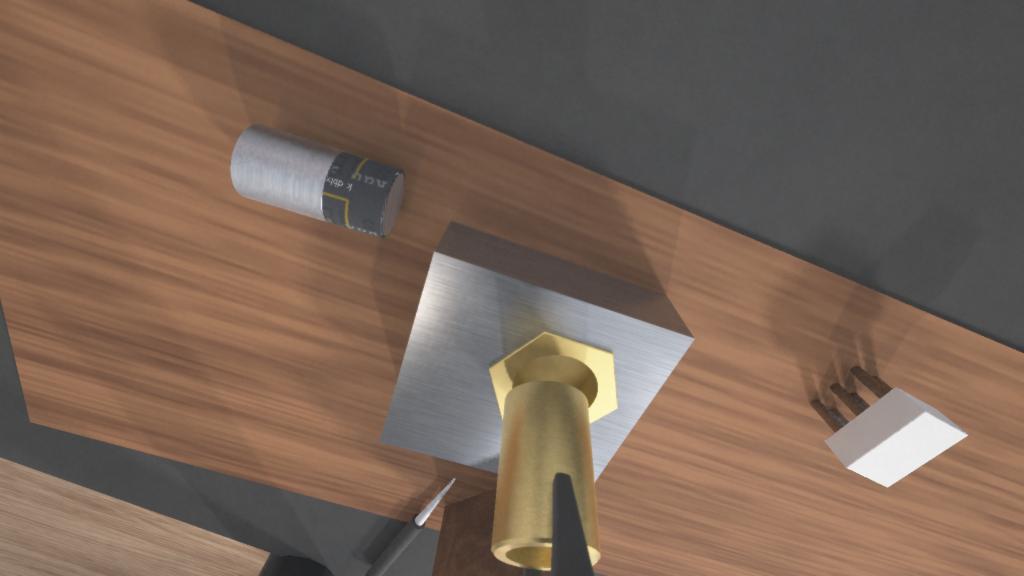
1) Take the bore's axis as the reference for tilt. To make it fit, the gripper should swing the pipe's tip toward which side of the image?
Left

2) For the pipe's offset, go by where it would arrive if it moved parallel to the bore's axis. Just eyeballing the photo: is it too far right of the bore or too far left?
It's too far left.

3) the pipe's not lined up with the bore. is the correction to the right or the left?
to the right

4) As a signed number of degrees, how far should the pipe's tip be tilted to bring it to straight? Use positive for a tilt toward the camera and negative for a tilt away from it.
-15.5°

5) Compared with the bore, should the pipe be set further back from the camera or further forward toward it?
Further back

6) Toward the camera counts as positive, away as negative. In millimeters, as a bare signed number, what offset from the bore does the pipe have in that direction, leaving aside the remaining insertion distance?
1.2

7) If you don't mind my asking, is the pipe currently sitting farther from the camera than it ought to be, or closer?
closer
